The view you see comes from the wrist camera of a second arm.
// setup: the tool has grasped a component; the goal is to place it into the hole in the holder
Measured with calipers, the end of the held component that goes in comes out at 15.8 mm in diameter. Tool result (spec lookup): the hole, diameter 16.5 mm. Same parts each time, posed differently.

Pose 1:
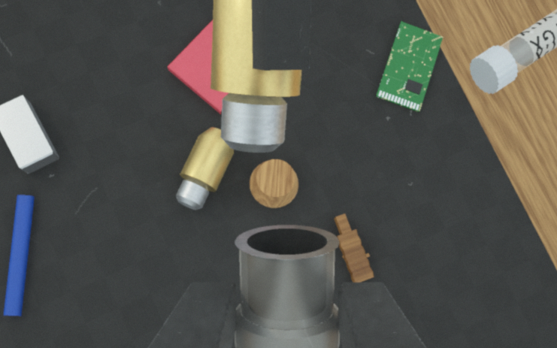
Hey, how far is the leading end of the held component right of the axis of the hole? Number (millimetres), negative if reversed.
-7.7
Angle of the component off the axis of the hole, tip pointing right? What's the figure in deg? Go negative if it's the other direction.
-4
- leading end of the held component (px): [252, 148]
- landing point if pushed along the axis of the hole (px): [252, 199]
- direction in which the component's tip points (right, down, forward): [-0.08, 0.95, 0.30]
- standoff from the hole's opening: 13.3 mm

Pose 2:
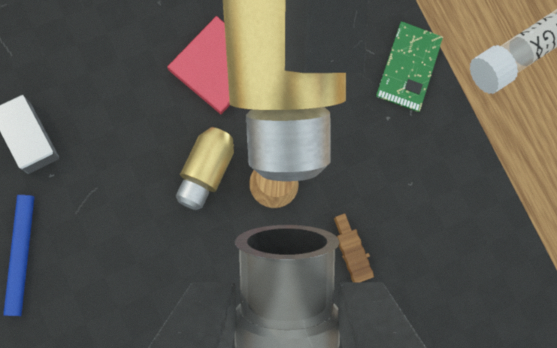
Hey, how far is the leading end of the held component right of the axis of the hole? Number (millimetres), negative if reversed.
0.5
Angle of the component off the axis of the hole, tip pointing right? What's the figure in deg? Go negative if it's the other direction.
2
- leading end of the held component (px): [289, 173]
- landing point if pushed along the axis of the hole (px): [289, 243]
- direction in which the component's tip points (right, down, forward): [0.03, 0.94, 0.34]
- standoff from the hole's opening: 14.4 mm

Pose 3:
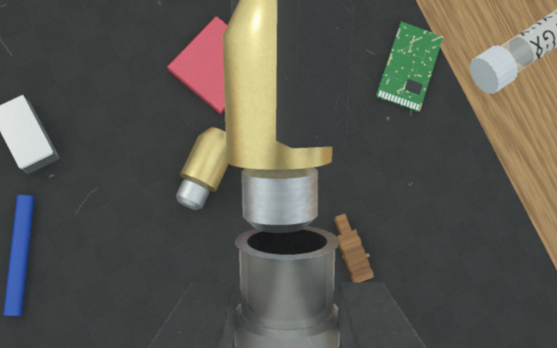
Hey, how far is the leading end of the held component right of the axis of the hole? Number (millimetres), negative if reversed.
-1.4
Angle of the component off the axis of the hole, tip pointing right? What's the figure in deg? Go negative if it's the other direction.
1
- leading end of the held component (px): [280, 225]
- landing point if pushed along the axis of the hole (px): [280, 232]
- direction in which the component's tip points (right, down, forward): [0.01, 0.96, 0.27]
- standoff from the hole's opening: 1.6 mm

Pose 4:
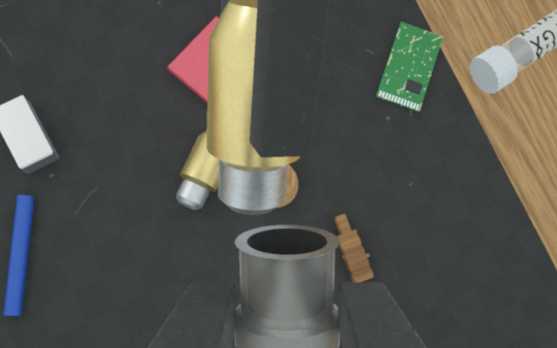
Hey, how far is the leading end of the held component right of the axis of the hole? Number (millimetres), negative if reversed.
-7.9
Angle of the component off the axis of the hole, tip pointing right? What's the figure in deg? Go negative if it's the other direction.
-5
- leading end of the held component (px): [250, 204]
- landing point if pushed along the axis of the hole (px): [251, 211]
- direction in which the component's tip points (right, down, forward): [-0.08, 0.88, 0.46]
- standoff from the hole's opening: 1.7 mm

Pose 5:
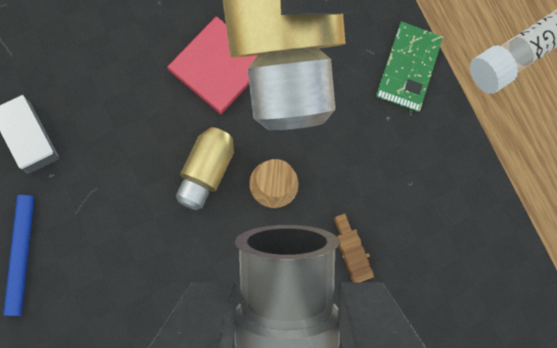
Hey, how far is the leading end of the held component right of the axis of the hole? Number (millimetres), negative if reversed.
1.7
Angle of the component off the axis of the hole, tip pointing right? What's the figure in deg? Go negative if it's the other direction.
6
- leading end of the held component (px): [295, 125]
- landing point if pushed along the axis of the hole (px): [295, 240]
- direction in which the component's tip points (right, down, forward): [0.11, 0.96, 0.26]
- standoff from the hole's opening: 23.4 mm
